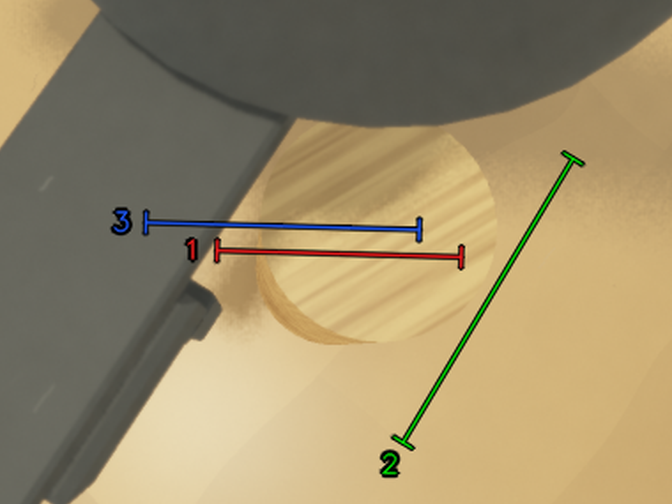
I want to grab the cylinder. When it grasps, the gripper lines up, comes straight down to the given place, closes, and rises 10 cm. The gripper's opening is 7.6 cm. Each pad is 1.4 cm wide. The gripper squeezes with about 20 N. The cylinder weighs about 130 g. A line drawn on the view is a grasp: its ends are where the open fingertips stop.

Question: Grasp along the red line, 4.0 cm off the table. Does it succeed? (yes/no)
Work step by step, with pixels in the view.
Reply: Open fingertips: [217, 250] and [461, 257]
Way in: clear.
The fingers overlap it by 5.0 cm from their tips.
Width at the pads: 5.6 cm
Once gripped, the pads press on it head-on.
Weight: about 130 g
Center of mass: [350, 250], 0.1 cm horizontally from the middle of where it's gripped
The pads can hold that.
Answer: yes
